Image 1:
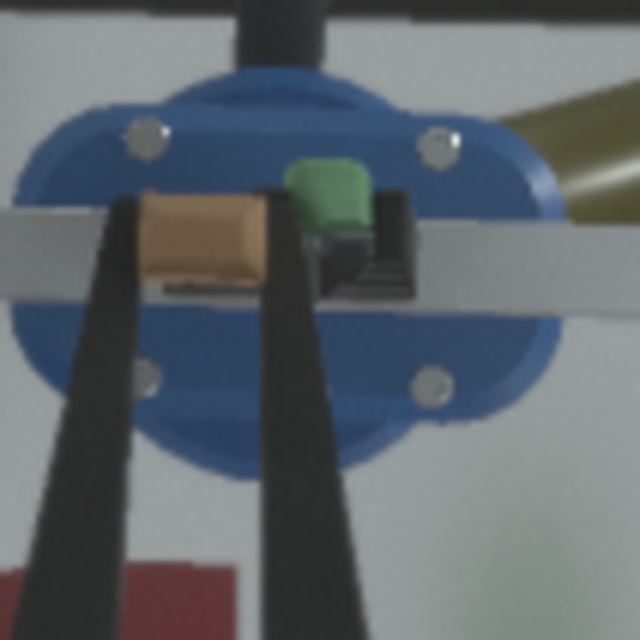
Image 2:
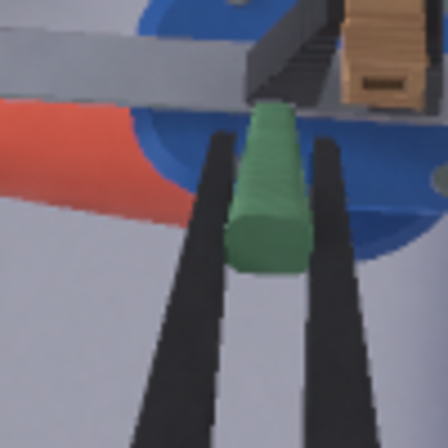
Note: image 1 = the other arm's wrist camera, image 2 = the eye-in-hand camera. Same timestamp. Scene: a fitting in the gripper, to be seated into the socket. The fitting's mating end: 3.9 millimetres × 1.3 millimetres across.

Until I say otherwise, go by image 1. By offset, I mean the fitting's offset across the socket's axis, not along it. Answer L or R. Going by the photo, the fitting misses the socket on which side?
R
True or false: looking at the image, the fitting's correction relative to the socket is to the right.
False
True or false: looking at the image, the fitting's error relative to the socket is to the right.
True
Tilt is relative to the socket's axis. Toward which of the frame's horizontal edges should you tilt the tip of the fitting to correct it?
Toward the top edge
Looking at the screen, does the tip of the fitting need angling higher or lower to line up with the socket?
Higher
